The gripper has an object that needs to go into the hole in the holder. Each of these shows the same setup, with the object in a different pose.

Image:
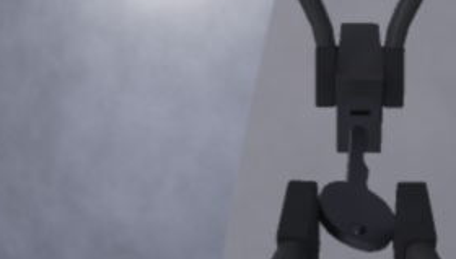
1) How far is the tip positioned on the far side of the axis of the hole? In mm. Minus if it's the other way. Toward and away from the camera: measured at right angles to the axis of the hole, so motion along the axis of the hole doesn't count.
1.9

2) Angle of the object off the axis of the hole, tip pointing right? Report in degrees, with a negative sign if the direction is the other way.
1

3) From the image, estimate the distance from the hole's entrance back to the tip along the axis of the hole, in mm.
6.8

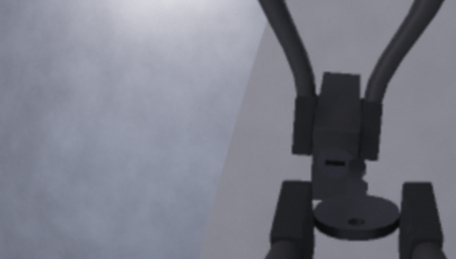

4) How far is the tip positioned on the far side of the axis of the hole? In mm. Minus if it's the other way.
-3.4

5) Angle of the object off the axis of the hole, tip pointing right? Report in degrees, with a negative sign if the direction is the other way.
1

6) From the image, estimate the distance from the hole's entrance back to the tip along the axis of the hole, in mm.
3.1

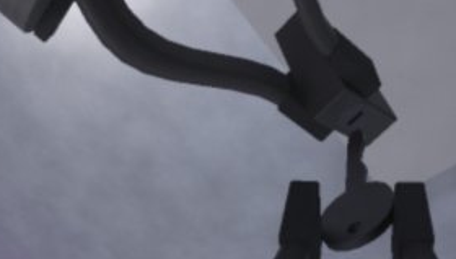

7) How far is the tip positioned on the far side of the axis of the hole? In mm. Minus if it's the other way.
-2.2

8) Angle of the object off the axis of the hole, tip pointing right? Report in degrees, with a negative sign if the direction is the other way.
13

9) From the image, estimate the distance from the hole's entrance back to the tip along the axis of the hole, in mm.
7.3

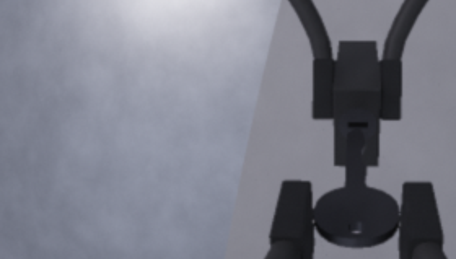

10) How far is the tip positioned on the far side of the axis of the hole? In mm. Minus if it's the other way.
0.0

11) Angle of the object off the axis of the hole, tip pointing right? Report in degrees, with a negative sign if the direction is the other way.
0

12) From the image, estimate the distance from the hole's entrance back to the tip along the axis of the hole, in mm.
4.6

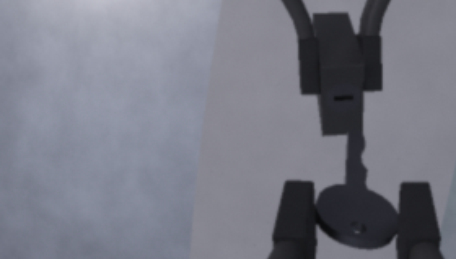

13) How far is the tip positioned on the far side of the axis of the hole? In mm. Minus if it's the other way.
0.4

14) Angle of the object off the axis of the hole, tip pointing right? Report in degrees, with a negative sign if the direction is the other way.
7

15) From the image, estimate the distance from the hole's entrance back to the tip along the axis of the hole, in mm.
20.9

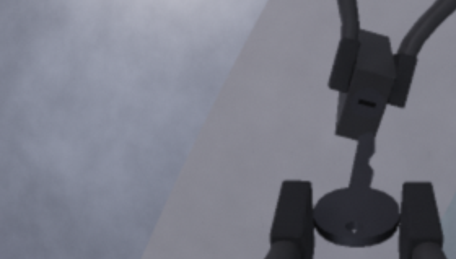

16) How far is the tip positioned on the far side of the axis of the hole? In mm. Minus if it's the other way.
-1.4

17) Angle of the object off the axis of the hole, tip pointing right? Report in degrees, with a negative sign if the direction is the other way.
5

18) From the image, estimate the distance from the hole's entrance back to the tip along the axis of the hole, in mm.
27.1

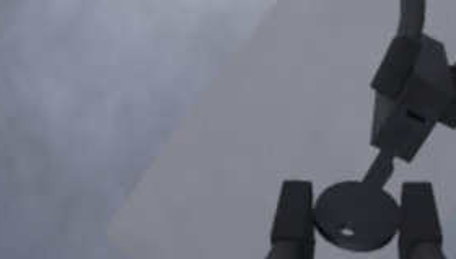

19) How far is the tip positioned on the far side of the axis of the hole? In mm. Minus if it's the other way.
0.0

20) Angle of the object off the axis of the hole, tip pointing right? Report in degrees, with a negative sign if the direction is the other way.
18

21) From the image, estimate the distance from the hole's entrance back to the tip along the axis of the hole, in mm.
5.0

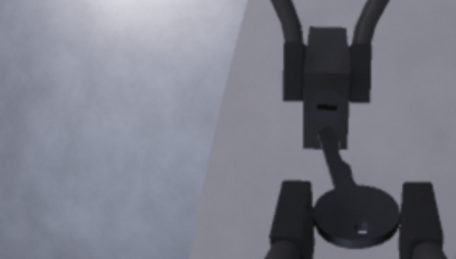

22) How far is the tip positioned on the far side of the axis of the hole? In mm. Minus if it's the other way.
3.0

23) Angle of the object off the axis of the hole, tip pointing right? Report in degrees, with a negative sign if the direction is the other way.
-10

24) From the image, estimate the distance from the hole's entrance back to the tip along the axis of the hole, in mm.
9.7
